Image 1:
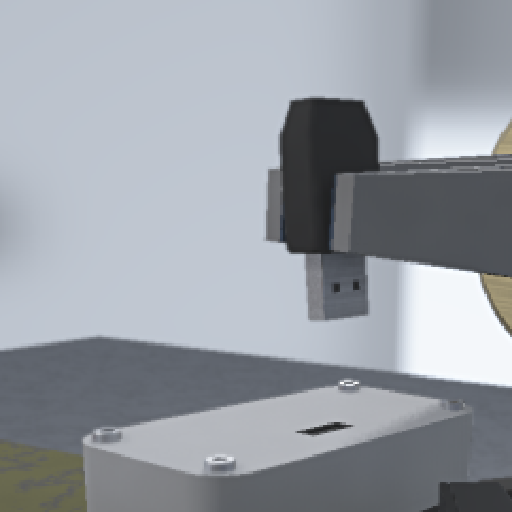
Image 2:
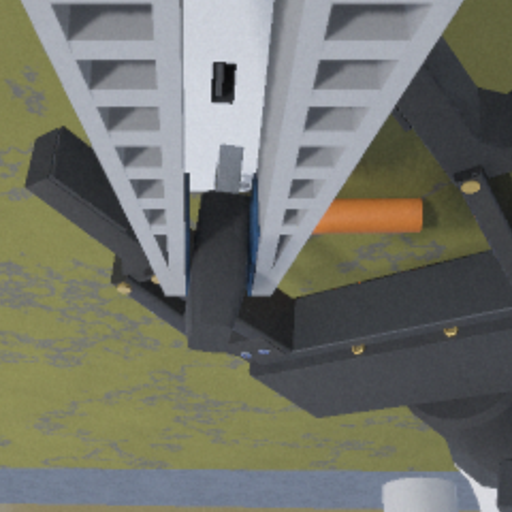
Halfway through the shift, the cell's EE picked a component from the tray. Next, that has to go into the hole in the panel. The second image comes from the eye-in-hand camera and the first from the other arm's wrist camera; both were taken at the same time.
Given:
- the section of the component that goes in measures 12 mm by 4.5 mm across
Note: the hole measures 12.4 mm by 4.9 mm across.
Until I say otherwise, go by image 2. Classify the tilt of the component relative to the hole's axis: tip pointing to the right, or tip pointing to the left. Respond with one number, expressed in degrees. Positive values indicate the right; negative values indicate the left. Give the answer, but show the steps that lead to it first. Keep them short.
Tip at x=228, y=162
30 mm back along its center line: x=213, y=301
If it were straight, that would be at x=224, y=300
The difference has a component of 10.7 px to the left
At about 5.57 px/mm, that's 10.7 / 5.57 = 1.9 mm
Its back end leans asin(1.9 / 30) = 4° that way, so its tip points to the right
Answer: +4
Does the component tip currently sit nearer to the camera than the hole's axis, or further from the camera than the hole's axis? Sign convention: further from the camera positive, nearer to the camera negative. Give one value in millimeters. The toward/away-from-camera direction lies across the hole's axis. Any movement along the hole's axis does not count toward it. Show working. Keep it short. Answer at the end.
Image 2: tip at x=228, y=162, hole at x=223, y=83
Image 1: tip at x=339, y=317, hole at x=325, y=428
Let g be the gap along the axis, d the offset away from image 2's camera, and s the offset to the right in image 2
s ≈ 1.6 mm
In image 2 it looks 14.7 mm out along the axis: 0.75 g + 0.66 d = 14.7
In image 1 it looks 20.7 mm out along the axis: 0.97 g - 0.17 d - 0.14 s = 20.7
Solving: g = 21.2 mm, d = -1.9 mm
Answer: -1.9
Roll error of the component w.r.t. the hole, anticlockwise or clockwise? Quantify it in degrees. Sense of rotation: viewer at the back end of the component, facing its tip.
5° clockwise
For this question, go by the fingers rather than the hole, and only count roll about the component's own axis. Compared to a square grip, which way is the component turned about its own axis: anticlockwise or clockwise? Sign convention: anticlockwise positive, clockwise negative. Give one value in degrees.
-4
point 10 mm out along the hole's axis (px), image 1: x=325, y=377
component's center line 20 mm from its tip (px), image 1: x=333, y=204
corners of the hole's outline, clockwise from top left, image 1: x=294, y=432, x=336, y=421, x=355, y=425, x=313, y=436
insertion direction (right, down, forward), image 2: [0.05, -0.91, 0.42]
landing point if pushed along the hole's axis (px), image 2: x=231, y=78
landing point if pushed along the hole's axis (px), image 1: x=337, y=428
